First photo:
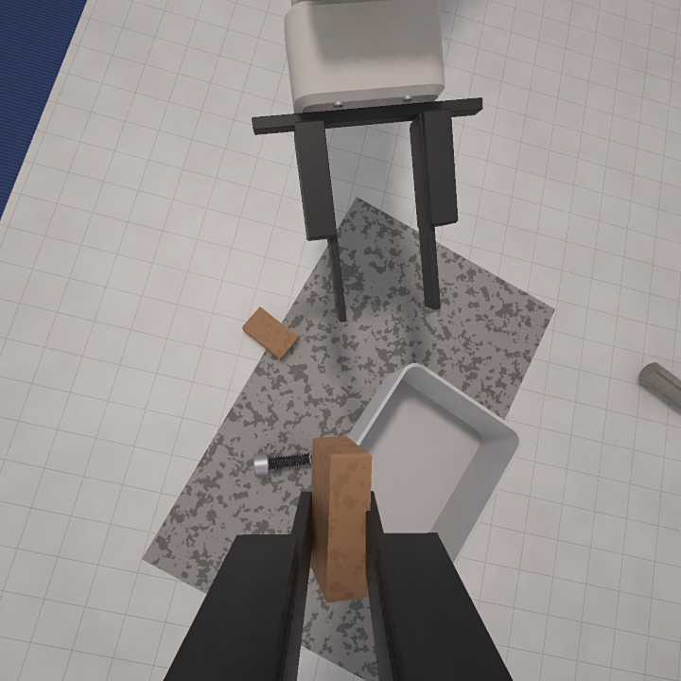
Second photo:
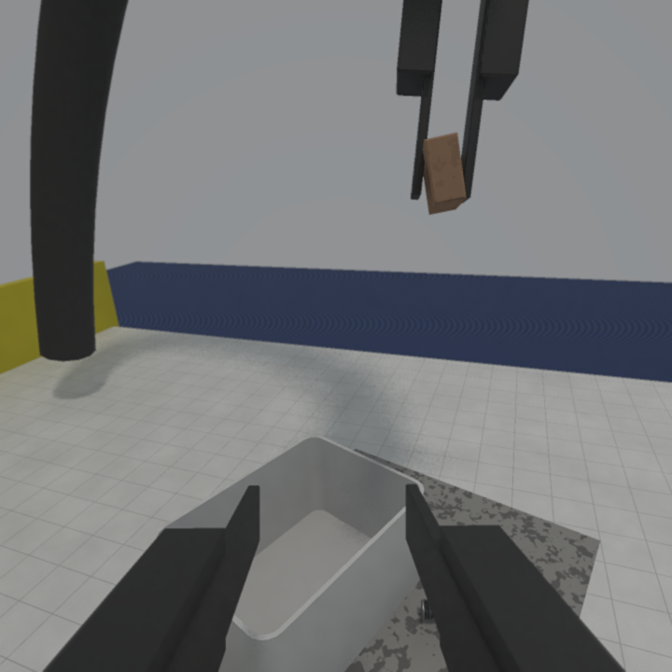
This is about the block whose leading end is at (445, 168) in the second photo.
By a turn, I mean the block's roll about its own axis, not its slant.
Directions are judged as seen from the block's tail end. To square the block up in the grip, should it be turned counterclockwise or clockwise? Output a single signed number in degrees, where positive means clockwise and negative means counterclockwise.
-15
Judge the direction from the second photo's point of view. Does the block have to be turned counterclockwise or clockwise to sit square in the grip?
Clockwise
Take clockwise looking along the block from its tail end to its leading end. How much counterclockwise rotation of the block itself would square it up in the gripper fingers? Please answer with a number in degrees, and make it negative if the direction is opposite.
15
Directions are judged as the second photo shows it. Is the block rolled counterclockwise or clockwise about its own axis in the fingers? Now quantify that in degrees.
Counterclockwise, 15 degrees
